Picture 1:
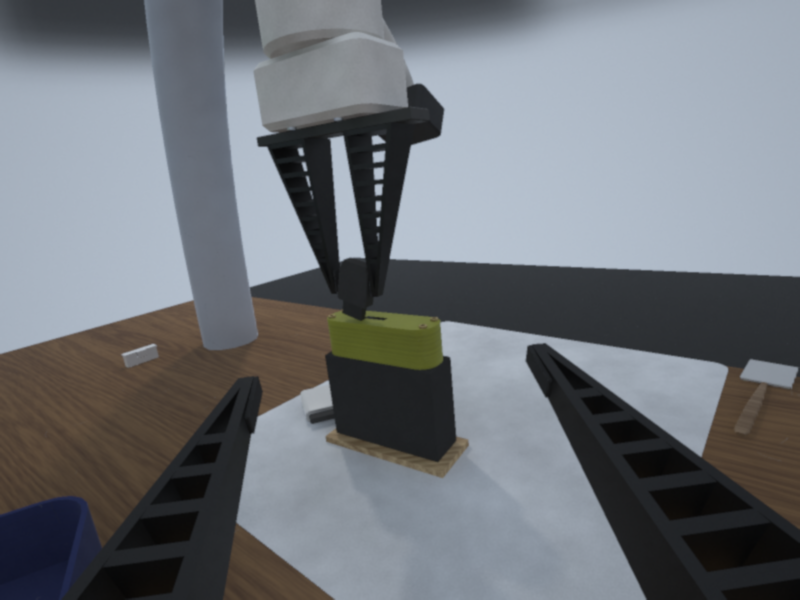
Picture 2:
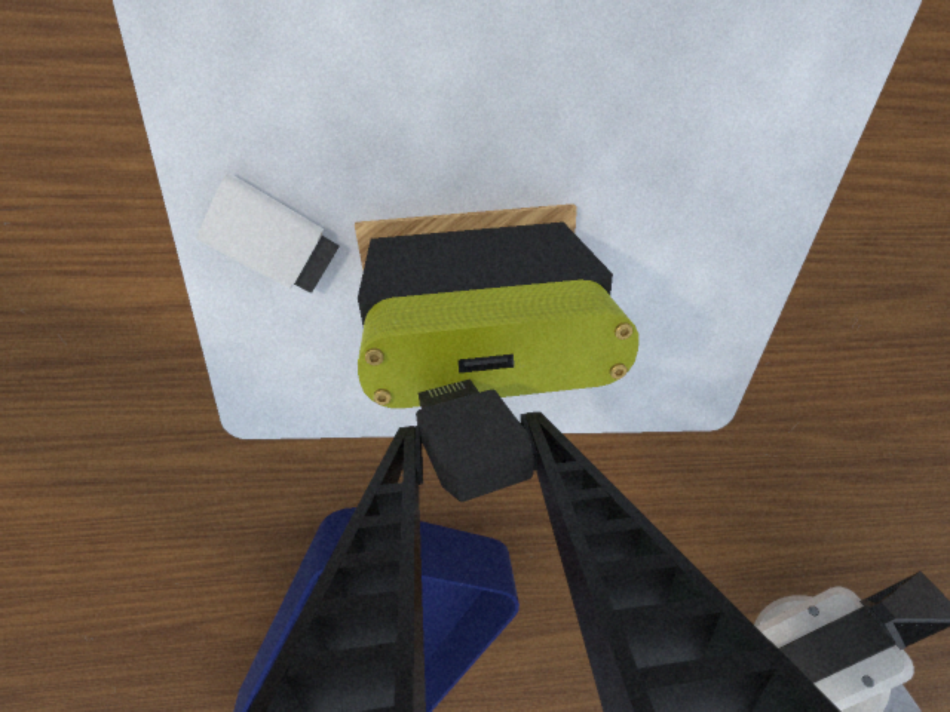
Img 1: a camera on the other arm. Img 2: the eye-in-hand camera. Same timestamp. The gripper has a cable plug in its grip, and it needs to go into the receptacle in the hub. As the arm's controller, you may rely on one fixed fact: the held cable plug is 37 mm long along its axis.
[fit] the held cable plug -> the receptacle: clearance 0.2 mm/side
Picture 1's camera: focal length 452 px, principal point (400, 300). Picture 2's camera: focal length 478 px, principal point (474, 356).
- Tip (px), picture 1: (353, 316)
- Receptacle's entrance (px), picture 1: (375, 318)
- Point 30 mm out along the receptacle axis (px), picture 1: (370, 272)
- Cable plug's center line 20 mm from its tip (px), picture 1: (356, 287)
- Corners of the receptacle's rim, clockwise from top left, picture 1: (363, 318), (367, 316), (387, 318), (383, 320)
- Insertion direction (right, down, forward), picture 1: [0.10, 0.96, 0.26]
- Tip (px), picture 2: (444, 391)
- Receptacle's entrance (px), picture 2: (486, 363)
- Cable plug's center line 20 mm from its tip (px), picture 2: (470, 433)
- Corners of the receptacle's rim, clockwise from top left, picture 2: (457, 359), (513, 353), (514, 367), (458, 373)
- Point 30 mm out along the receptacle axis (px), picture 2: (503, 433)
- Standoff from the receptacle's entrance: 2.2 mm
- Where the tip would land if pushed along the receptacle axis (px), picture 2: (444, 386)
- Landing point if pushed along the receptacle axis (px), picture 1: (354, 319)
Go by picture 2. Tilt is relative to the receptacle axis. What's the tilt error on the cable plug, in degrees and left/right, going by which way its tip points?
15° left
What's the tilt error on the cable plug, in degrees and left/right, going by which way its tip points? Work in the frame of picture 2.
15° left
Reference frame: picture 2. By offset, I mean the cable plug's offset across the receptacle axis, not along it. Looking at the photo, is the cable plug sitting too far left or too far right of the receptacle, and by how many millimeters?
Too far left, 13.0 mm
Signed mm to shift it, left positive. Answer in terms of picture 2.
-13.0 mm
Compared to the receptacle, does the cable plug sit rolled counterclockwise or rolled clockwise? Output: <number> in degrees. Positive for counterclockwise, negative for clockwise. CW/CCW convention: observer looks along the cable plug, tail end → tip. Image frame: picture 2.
0
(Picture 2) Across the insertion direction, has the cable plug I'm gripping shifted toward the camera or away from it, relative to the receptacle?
It has shifted away from the camera.
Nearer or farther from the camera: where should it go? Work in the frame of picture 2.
nearer
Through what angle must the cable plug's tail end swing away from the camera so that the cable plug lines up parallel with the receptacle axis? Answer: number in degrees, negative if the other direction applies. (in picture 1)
9
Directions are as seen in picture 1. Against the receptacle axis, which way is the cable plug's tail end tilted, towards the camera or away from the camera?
Towards
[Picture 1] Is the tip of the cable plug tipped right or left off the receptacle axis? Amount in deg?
12° left
